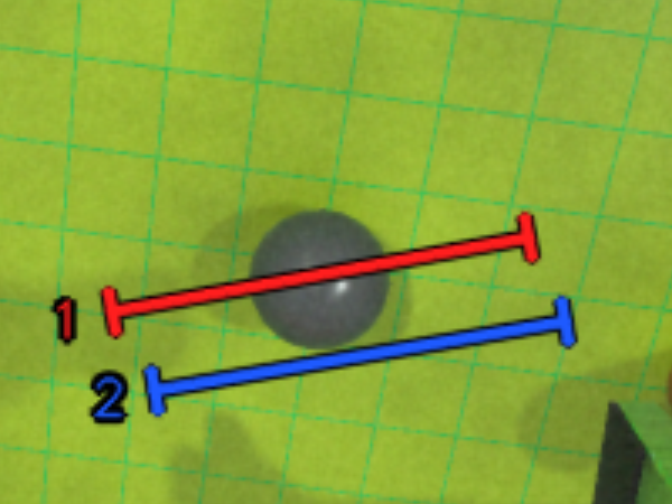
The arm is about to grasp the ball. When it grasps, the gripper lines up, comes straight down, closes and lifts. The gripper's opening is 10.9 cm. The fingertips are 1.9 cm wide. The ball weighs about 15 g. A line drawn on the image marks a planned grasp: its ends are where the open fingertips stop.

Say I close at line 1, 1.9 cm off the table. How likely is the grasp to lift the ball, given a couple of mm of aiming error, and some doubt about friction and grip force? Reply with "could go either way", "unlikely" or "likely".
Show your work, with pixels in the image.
Open fingertips: (112, 311) and (528, 237)
Way in: clear.
The fingers overlap it by 1.8 cm from their tips.
Width at the pads: 3.6 cm
Once gripped, the pads press on it head-on.
Weight: about 15 g
Center of mass: (319, 279), 0.2 cm horizontally from the middle of where it's gripped
The pads can hold that.
Answer: likely
